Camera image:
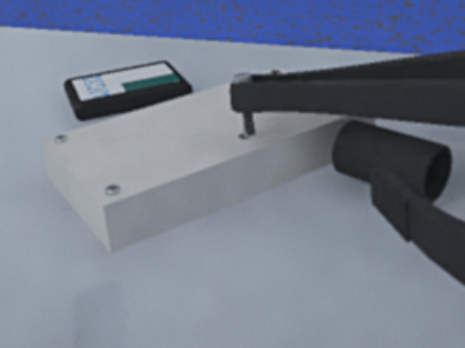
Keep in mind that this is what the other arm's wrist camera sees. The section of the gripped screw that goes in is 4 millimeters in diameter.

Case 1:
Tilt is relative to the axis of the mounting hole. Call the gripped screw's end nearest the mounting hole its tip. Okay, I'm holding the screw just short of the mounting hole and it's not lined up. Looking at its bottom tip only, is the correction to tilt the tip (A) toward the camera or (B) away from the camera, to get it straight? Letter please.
B
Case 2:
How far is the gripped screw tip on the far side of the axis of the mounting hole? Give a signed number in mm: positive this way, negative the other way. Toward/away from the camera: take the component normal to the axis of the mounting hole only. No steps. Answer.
-1.6
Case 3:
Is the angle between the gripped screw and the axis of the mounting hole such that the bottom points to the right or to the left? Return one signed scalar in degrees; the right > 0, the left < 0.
5
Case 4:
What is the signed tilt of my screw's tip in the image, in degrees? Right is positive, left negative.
5°
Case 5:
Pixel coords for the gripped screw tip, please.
(250, 134)
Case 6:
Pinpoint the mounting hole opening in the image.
(245, 136)
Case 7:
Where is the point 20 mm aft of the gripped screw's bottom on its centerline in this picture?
(241, 76)
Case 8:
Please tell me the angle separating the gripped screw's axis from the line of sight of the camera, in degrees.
73°
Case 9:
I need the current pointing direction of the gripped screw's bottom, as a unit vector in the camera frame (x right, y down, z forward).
[0.16, 0.96, 0.22]
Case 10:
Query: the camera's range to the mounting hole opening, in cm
21.1 cm
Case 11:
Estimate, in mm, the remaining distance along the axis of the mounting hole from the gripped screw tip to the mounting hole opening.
1.2 mm
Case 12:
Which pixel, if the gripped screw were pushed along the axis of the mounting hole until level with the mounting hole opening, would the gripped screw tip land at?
(250, 137)
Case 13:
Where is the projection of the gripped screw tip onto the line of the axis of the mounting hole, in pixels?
(245, 132)
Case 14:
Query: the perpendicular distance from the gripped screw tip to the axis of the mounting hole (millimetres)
2.3 mm
